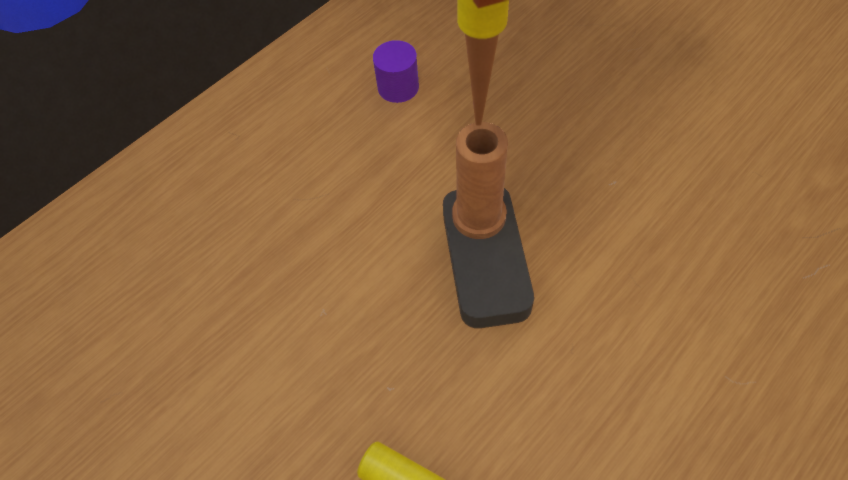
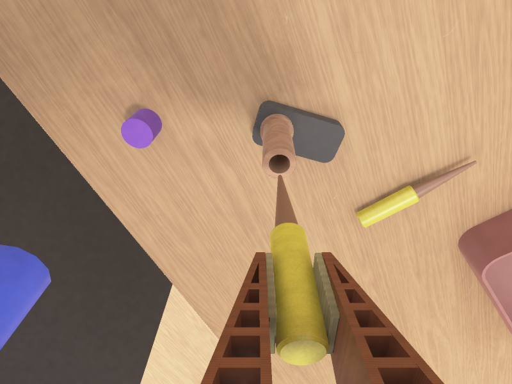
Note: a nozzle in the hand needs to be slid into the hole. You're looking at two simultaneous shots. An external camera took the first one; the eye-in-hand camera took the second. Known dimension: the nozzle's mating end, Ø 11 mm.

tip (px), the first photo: (478, 123)
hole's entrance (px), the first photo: (481, 141)
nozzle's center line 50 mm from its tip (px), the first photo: (482, 16)
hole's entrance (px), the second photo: (279, 164)
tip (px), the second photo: (279, 176)
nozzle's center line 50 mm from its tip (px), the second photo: (288, 239)
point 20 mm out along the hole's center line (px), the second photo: (280, 182)
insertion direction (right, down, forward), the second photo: [0.03, -0.54, 0.84]
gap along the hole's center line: 11.2 mm
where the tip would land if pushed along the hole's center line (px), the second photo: (279, 166)
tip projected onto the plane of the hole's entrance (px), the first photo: (477, 142)
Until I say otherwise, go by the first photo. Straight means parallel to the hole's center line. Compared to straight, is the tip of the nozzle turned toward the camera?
No
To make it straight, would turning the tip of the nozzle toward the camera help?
Yes
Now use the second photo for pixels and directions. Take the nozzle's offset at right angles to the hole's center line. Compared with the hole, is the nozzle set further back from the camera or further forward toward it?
Further back
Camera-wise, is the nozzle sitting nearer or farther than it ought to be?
farther
